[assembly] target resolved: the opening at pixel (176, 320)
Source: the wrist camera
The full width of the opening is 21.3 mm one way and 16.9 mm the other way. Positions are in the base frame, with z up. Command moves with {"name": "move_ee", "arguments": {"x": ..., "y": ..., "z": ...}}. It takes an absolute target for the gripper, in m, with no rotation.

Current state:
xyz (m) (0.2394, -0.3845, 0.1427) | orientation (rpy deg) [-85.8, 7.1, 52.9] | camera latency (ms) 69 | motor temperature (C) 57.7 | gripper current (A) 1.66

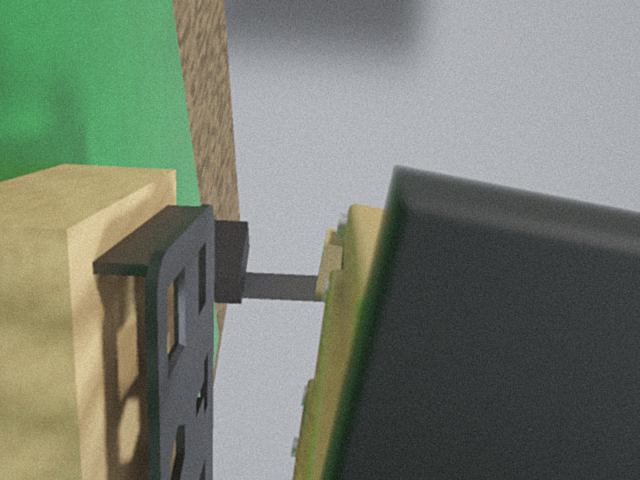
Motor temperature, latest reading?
57.7 C
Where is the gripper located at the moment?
(0.2394, -0.3845, 0.1427)
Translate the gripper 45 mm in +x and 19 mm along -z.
{"name": "move_ee", "arguments": {"x": 0.2844, "y": -0.3845, "z": 0.1237}}
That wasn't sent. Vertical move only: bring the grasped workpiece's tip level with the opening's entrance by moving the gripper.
{"name": "move_ee", "arguments": {"x": 0.2394, "y": -0.3845, "z": 0.1047}}
